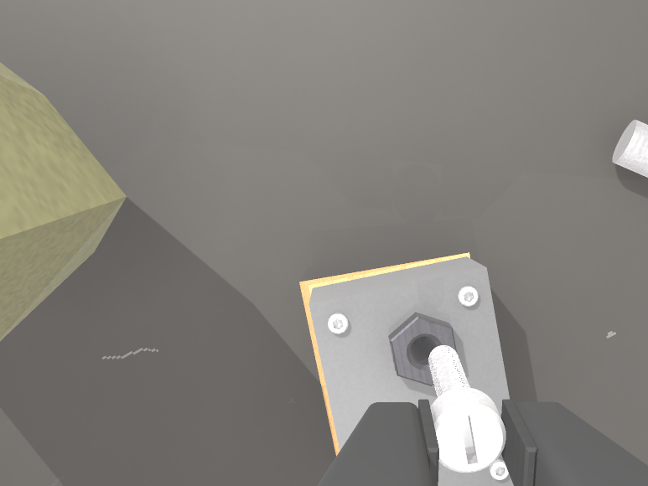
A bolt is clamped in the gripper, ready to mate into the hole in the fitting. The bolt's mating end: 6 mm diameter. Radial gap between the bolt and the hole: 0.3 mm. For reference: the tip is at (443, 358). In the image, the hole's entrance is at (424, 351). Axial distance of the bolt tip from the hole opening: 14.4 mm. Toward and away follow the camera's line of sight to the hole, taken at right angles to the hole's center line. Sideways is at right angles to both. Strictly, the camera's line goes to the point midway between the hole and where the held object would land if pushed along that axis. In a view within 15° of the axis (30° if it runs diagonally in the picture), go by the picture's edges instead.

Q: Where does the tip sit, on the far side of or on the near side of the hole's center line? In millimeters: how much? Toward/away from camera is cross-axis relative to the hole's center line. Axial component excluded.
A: 1.5 mm to the near side
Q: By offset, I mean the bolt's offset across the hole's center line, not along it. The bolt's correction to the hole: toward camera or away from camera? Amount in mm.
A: Away from camera, 1.5 mm.
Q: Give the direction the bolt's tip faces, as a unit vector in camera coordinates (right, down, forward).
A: [-0.05, -0.20, 0.98]
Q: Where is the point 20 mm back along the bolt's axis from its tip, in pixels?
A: (457, 404)
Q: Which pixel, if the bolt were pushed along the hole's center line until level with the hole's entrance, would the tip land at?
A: (431, 340)
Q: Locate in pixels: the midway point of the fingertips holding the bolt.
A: (464, 424)
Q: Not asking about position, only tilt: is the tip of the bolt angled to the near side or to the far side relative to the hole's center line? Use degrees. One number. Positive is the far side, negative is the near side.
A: -4
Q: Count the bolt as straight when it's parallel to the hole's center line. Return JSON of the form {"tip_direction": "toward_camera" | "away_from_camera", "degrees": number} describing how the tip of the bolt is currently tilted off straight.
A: {"tip_direction": "toward_camera", "degrees": 4}
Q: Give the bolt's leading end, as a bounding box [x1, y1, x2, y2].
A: [428, 344, 457, 372]
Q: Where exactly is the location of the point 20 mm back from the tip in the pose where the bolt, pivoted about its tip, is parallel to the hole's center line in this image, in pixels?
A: (463, 392)
